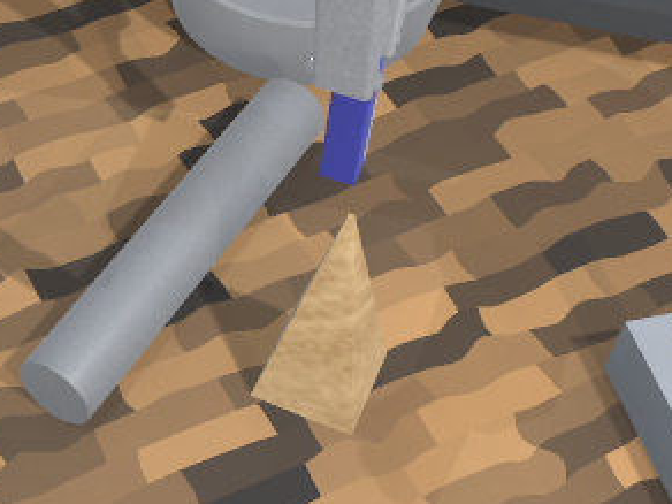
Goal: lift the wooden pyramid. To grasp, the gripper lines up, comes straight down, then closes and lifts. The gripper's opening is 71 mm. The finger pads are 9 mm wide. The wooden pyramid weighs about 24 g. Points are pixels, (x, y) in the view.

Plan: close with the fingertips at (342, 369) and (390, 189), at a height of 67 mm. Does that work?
No.
